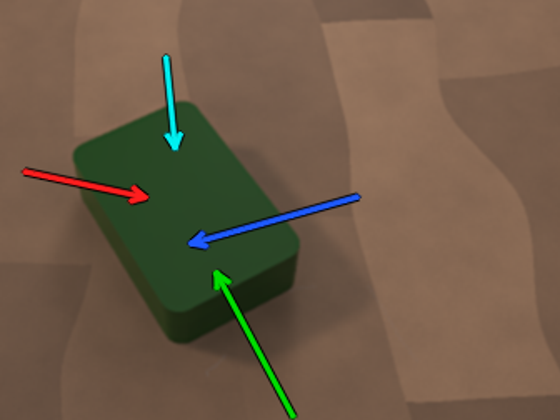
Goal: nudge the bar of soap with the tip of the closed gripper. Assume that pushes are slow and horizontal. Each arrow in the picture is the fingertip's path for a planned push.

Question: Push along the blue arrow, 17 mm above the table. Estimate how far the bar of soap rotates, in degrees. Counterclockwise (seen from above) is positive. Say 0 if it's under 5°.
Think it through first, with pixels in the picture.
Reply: The push goes from (357, 196) to (191, 243).
In the picture, it goes mostly left.
The center of mass is at (182, 215). Projected to the push's height, it's at (181, 208).
The push's line passes below the center of mass.
Pushing left, below the center of mass, turns it clockwise.
Answer: -36
